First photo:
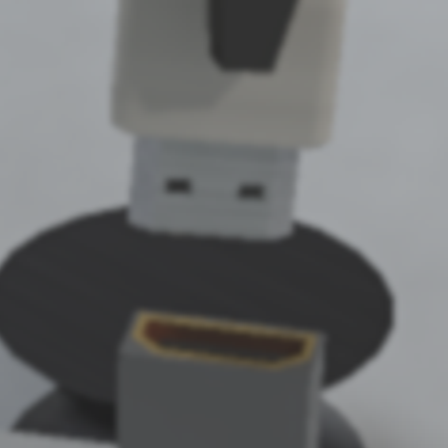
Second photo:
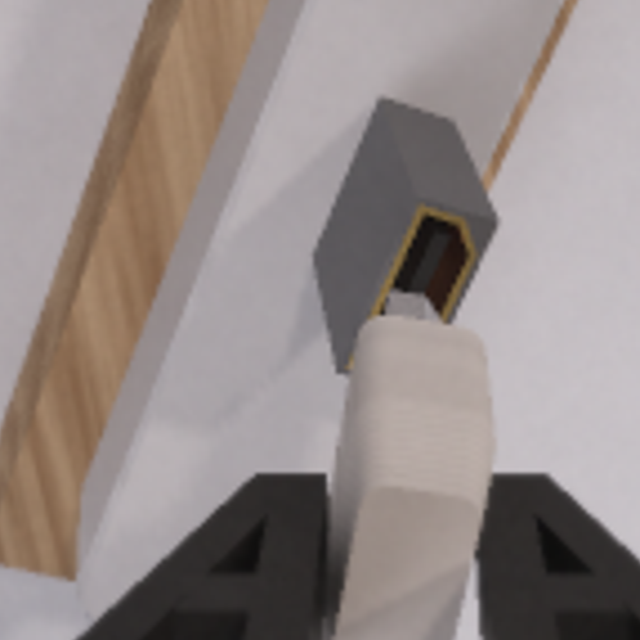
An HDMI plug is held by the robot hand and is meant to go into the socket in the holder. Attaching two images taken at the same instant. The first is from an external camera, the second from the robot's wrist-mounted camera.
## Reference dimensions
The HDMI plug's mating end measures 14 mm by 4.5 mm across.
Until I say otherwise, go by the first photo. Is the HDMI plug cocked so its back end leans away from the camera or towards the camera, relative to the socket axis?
Away
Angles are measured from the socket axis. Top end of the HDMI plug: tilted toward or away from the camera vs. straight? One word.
away
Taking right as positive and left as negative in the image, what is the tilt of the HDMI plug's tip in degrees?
-3.3°
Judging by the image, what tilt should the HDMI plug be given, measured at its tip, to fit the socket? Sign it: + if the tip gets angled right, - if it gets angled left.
3.3°
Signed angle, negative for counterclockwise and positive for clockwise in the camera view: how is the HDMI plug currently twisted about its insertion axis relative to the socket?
-12.1°
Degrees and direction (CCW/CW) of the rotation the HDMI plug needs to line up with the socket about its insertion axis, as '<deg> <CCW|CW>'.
12.1 CW
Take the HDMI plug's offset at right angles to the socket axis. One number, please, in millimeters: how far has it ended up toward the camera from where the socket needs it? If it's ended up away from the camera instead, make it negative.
-2.4 mm
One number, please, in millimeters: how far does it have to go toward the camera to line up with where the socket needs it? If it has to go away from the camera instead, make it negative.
+2.4 mm
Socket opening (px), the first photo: (222, 343)
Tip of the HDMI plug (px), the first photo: (209, 227)
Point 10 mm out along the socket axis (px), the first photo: (226, 242)
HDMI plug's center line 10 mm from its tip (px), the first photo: (220, 115)
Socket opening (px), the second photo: (416, 298)
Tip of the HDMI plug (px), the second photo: (402, 378)
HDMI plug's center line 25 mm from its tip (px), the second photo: (402, 569)
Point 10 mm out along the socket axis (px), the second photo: (437, 364)
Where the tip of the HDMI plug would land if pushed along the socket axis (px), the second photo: (383, 310)
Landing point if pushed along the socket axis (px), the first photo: (205, 327)
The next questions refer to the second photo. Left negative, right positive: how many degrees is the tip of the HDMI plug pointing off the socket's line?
6.9°
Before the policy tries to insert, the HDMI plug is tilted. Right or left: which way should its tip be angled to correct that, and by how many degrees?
Left, 6.9 degrees
